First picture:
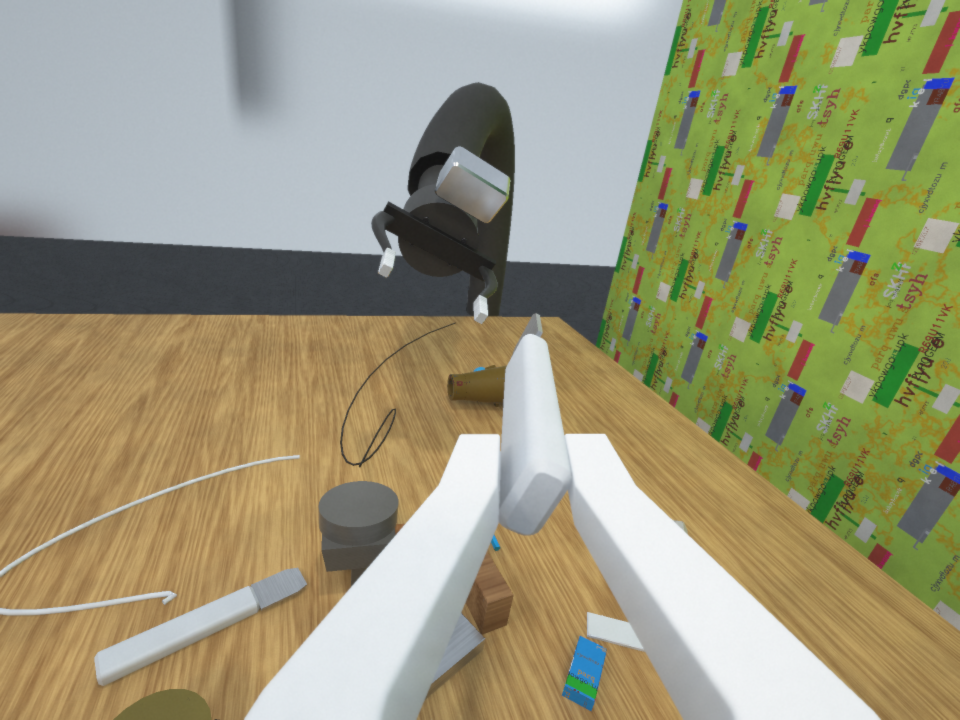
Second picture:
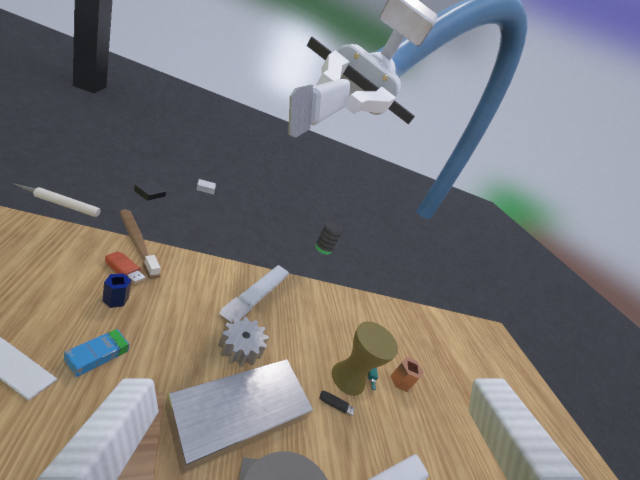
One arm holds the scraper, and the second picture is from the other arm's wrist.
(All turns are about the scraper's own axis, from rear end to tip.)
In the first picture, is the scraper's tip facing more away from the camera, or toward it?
Away
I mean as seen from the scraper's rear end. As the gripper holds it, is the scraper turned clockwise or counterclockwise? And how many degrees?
Clockwise, 28.1°
